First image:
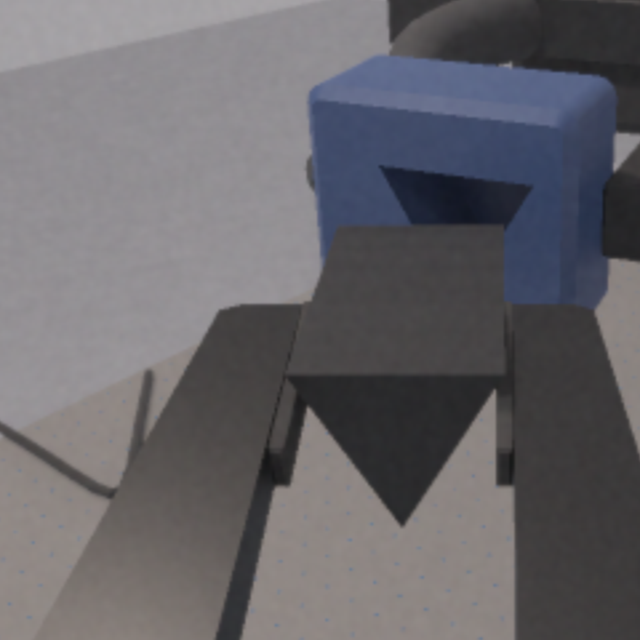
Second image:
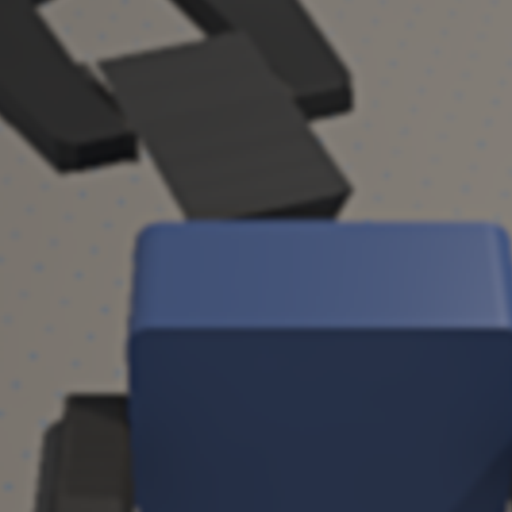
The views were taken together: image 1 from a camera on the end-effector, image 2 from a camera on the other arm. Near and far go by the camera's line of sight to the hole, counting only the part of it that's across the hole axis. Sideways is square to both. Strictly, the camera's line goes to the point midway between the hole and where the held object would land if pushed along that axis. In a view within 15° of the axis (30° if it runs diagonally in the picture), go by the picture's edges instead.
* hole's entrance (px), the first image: (455, 220)
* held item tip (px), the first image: (422, 268)
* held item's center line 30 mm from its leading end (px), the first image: (398, 420)
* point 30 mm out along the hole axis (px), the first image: (329, 335)
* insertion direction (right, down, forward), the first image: [0.36, -0.43, 0.83]
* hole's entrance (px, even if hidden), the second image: (293, 332)
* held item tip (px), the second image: (273, 248)
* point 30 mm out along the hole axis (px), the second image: (290, 150)
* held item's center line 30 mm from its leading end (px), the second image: (174, 90)
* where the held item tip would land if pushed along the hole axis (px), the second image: (273, 334)
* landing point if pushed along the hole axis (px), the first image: (470, 224)

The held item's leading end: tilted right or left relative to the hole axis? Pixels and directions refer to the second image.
right

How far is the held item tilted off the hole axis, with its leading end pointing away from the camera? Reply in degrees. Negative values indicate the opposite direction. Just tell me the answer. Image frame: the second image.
1

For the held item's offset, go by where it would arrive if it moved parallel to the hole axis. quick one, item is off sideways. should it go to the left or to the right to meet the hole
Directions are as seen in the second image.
to the right

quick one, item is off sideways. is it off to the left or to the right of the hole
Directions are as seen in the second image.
to the left

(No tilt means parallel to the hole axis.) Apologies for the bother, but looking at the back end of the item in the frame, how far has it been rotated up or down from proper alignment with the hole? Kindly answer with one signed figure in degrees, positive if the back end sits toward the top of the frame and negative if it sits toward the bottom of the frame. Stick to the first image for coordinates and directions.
-15°

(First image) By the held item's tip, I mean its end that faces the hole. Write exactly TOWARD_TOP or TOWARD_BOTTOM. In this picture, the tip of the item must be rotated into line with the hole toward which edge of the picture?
TOWARD_BOTTOM
